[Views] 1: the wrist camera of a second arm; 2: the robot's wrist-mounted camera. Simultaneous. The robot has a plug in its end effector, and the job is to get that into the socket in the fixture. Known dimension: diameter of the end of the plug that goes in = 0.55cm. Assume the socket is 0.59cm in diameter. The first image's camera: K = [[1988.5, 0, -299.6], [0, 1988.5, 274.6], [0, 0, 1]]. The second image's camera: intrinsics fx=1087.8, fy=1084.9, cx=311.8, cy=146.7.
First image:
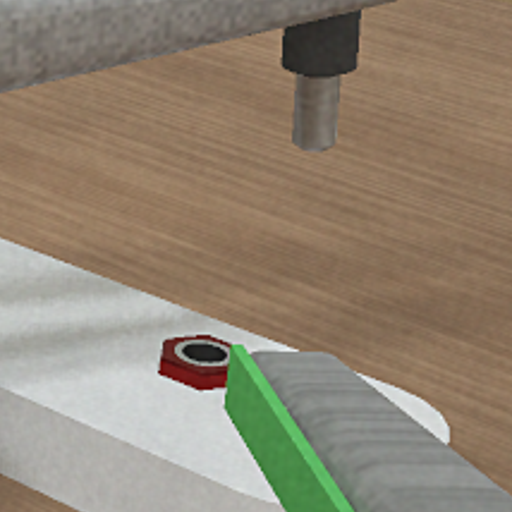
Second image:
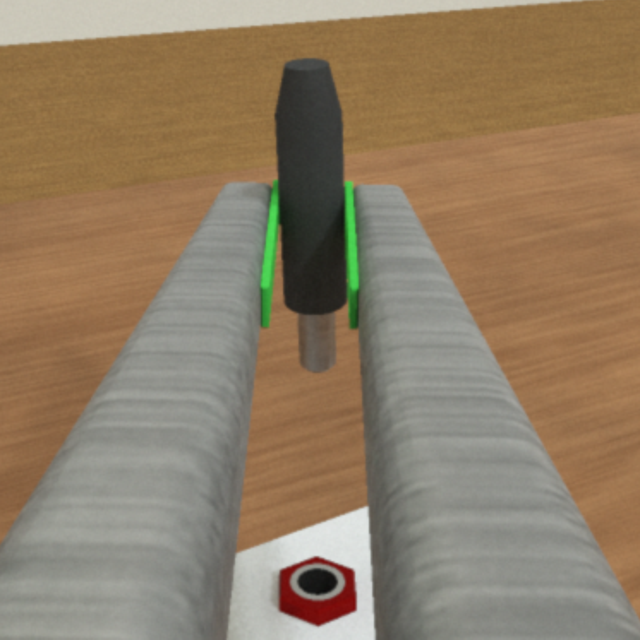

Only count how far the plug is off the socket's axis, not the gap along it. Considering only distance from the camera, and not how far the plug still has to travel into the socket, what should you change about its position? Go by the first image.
Move it closer to the camera
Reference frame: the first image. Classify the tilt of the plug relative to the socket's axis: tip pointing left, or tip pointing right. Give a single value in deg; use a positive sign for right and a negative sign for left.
4
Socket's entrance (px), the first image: [204, 353]
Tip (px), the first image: [313, 147]
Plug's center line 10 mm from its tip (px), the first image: [318, 72]
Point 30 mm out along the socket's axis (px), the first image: [232, 143]
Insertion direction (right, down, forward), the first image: [-0.01, 0.91, 0.42]
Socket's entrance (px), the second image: [317, 581]
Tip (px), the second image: [318, 366]
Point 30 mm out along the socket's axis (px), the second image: [319, 396]
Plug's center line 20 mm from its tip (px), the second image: [313, 243]
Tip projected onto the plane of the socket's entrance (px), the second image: [316, 532]
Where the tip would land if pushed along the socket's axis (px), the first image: [283, 345]
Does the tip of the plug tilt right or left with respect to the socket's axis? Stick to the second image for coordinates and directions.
Right
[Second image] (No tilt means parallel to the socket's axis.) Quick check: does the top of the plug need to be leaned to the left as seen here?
No.
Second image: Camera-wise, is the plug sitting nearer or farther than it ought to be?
farther
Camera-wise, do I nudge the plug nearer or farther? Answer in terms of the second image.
nearer
